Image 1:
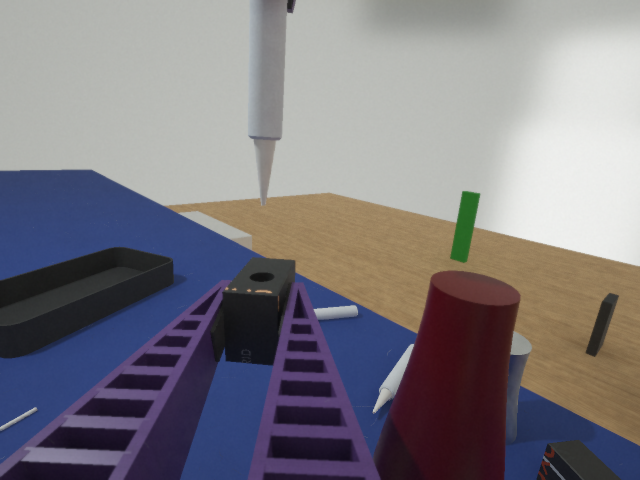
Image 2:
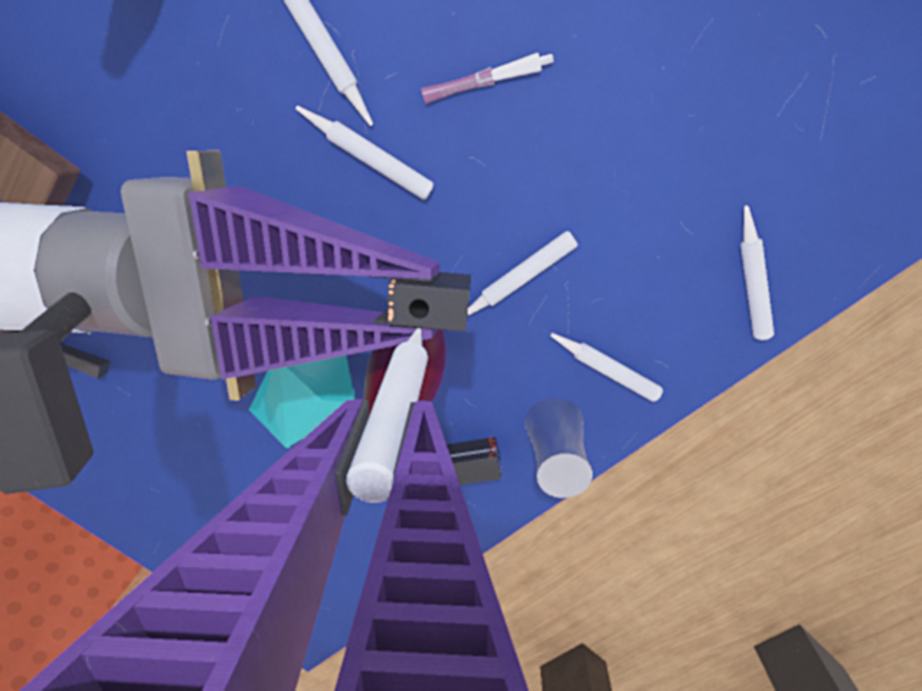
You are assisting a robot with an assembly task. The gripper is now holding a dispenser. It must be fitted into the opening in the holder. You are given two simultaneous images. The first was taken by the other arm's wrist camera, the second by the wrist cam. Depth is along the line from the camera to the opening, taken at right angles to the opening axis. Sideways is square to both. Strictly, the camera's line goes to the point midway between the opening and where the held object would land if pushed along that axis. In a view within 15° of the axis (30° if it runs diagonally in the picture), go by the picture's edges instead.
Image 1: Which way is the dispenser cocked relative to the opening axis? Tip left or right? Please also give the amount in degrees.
Left, 2°
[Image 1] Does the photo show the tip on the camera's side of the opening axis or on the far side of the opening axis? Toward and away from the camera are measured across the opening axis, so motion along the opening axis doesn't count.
Far side
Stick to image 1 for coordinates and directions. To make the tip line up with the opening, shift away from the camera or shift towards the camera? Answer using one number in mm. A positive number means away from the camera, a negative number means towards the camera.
-3.2
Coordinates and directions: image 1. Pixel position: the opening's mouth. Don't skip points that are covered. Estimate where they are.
(262,276)
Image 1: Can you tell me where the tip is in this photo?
(263,205)
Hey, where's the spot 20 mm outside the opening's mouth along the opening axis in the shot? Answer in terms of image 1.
(261,225)
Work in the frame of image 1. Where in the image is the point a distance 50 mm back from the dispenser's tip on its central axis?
(267,54)
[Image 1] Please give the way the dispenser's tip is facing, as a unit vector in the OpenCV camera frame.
[-0.07, 0.96, 0.28]
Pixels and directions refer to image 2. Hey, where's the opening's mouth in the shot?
(419,308)
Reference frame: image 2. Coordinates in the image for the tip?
(418,330)
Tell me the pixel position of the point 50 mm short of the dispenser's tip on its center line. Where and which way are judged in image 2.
(399,393)
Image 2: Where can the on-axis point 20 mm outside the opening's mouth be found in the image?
(412,324)
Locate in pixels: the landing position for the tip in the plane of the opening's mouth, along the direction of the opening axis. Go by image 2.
(426,309)
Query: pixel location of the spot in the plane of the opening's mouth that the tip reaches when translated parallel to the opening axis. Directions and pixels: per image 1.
(264,273)
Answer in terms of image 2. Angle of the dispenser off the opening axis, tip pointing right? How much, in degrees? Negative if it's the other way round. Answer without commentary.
-1
